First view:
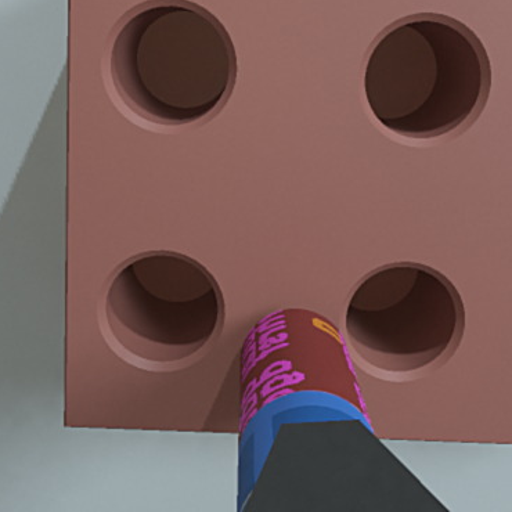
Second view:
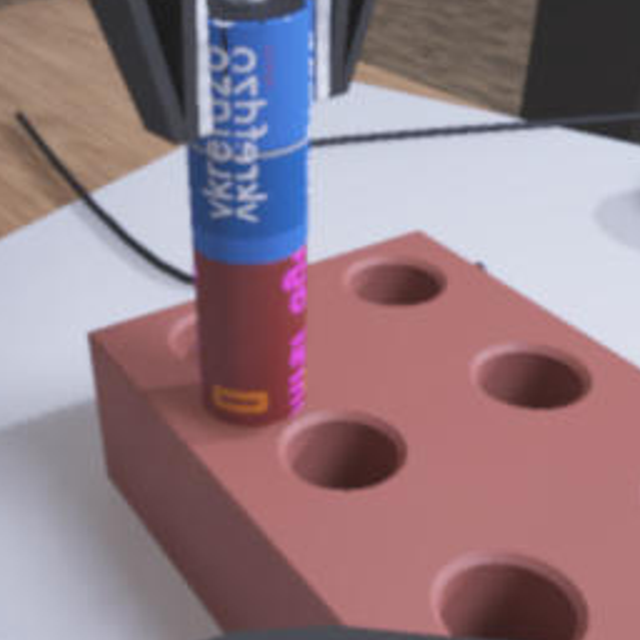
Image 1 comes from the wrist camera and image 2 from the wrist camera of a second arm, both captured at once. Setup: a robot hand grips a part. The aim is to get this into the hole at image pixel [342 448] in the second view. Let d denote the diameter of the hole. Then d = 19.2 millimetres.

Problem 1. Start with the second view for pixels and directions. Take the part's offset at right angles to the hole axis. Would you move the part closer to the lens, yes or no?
Yes

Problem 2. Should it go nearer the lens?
Yes
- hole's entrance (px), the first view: [402, 322]
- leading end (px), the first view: [293, 358]
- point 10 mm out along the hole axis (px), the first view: [414, 345]
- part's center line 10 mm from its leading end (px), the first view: [297, 384]
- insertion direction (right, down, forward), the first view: [-0.03, -0.19, 0.98]
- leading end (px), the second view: [252, 397]
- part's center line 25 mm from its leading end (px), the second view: [250, 270]
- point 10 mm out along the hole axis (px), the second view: [344, 399]
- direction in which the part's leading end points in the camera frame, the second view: [0.03, 0.76, 0.65]
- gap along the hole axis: 1.8 mm
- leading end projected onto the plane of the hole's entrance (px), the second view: [252, 405]
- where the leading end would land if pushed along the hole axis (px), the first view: [293, 354]
